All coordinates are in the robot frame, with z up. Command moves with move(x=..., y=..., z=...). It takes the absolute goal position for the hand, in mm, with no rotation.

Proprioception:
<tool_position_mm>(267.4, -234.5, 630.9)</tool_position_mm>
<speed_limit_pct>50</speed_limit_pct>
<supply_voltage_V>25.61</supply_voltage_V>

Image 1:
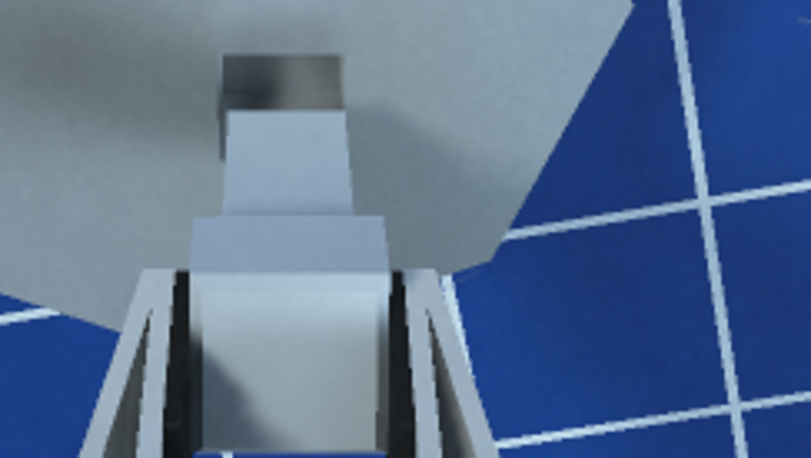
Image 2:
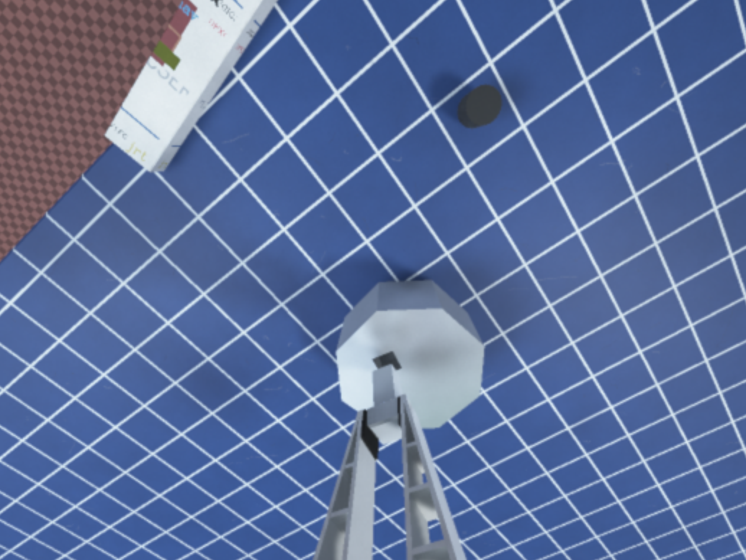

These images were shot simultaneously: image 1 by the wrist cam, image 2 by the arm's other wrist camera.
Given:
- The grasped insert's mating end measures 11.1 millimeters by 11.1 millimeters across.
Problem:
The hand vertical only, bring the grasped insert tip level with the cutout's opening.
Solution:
move(x=267.4, y=-234.5, z=621.8)

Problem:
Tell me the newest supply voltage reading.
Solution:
25.61 V

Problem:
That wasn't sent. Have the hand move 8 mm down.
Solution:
move(x=267.4, y=-234.5, z=622.9)
